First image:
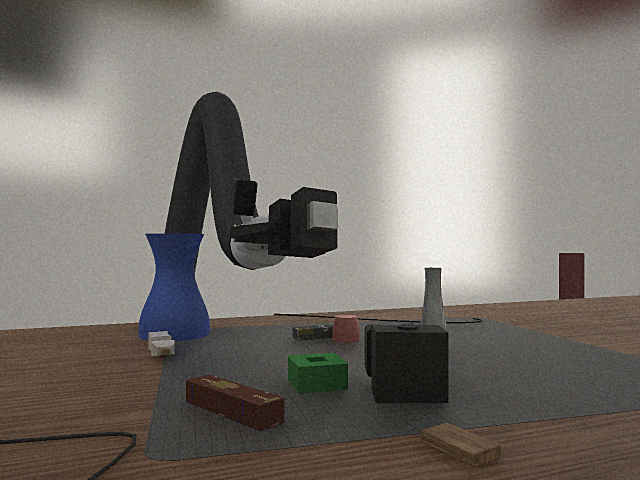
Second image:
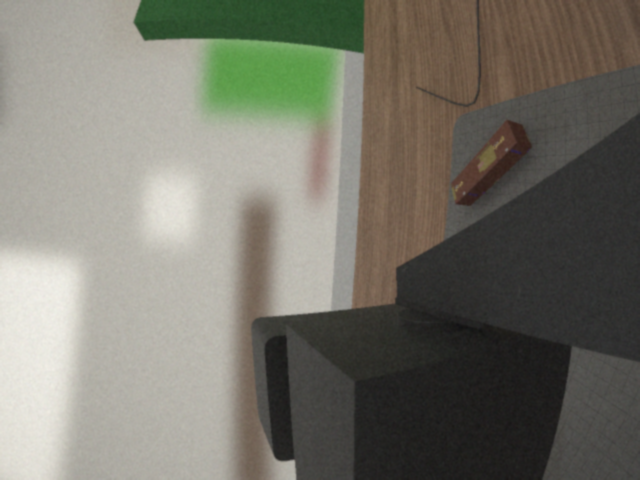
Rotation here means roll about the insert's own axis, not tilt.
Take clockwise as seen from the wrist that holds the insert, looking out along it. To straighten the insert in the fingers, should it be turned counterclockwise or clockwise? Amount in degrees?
0.0°
